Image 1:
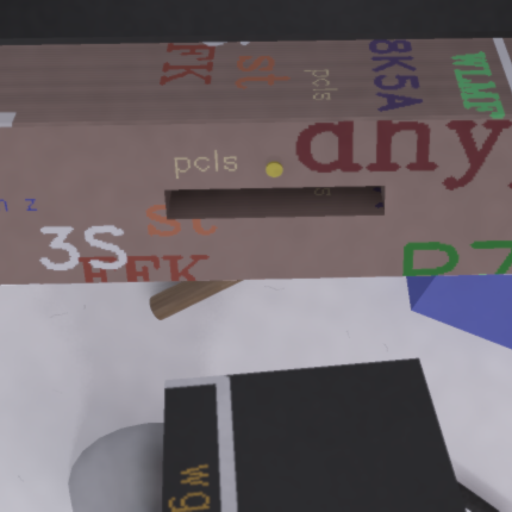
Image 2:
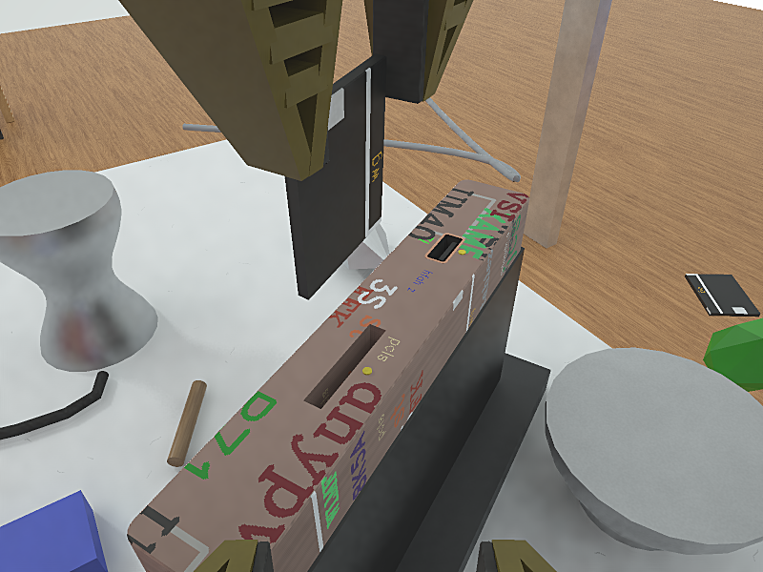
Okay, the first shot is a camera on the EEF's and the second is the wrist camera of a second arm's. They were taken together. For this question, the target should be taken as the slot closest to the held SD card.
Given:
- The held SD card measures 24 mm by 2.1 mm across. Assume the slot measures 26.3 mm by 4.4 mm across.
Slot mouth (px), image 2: (347, 363)
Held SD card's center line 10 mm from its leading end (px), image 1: (304, 453)
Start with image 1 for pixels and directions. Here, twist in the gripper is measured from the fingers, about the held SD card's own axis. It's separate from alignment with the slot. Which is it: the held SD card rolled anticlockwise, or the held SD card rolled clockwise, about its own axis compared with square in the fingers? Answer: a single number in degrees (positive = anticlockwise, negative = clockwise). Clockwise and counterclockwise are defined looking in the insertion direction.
0
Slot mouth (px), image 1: (275, 202)
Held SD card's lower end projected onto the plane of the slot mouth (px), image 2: (349, 372)
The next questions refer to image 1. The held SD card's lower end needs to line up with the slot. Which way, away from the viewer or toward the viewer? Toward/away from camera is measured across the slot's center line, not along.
Away
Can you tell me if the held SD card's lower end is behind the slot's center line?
No
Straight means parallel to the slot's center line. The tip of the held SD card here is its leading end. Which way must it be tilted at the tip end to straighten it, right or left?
right
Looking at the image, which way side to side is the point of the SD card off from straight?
Left
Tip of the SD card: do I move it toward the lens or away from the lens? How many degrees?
Toward the lens, 5°
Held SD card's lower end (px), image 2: (342, 256)
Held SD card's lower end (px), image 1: (293, 376)
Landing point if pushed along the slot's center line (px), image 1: (292, 189)
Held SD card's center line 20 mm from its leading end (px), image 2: (339, 160)
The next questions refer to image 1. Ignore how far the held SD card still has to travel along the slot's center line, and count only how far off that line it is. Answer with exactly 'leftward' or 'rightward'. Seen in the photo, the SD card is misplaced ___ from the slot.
rightward
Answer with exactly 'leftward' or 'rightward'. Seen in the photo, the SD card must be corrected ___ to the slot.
leftward
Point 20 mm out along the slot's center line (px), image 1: (273, 317)
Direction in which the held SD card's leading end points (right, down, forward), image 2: [-0.02, 0.70, 0.72]
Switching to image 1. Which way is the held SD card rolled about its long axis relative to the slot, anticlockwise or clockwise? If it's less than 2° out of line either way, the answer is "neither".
neither
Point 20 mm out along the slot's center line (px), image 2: (343, 291)
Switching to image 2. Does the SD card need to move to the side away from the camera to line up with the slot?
Yes
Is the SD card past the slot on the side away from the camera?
No
